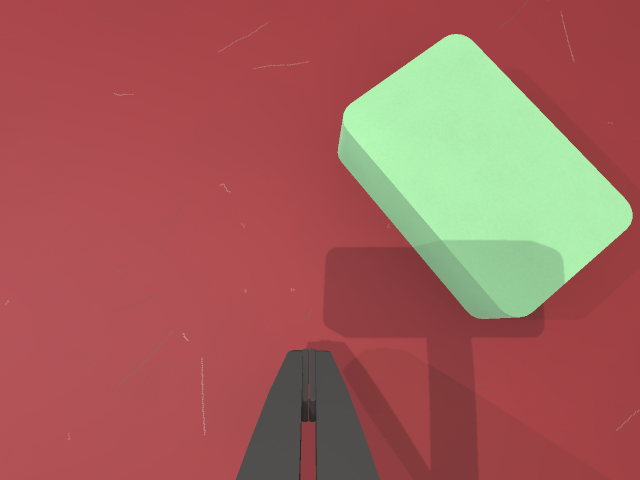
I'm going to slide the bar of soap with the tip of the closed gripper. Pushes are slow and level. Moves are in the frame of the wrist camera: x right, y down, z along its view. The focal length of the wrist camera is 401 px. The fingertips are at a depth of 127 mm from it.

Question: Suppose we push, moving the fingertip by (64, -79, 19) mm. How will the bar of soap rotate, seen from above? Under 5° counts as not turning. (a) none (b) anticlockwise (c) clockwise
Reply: c

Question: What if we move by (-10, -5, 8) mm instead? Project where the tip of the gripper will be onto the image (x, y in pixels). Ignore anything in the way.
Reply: (279, 337)

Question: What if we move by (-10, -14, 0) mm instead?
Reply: (276, 314)
